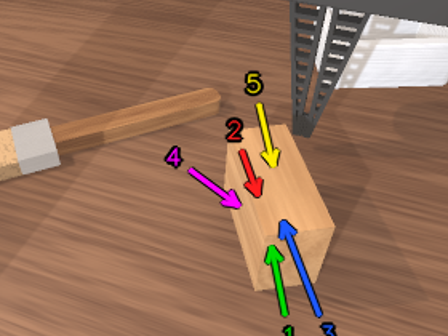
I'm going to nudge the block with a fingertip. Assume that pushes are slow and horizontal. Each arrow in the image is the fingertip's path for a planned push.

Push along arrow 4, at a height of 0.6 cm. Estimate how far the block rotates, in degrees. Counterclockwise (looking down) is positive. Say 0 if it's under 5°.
-21
